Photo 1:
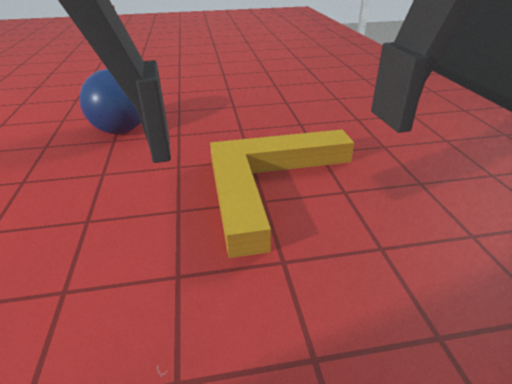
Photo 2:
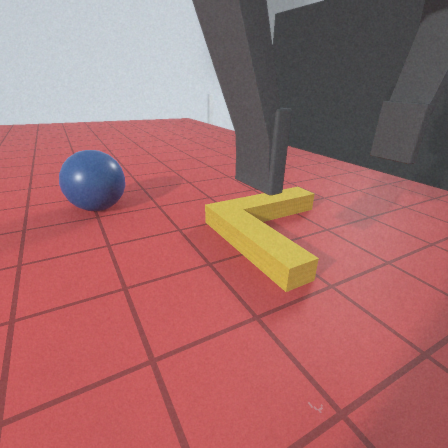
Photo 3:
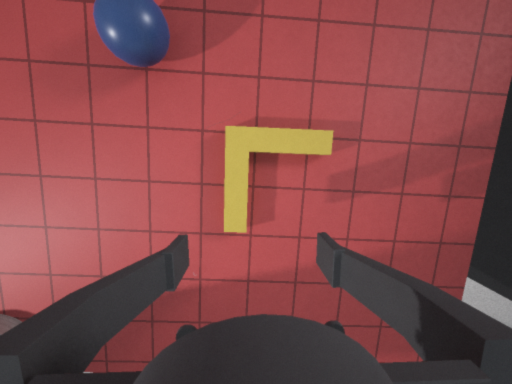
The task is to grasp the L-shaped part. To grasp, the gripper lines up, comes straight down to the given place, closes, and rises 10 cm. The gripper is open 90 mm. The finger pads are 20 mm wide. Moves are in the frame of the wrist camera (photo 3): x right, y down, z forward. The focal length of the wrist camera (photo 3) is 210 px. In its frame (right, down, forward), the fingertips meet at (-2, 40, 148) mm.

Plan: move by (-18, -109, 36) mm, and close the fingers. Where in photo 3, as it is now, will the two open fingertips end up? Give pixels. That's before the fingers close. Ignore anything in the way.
(181, 113) and (283, 113)

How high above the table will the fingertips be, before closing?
8 mm

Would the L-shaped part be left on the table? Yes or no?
Yes

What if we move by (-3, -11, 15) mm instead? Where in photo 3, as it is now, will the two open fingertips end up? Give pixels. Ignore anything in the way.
(190, 230) and (306, 229)

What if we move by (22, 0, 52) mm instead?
(229, 234) and (323, 233)
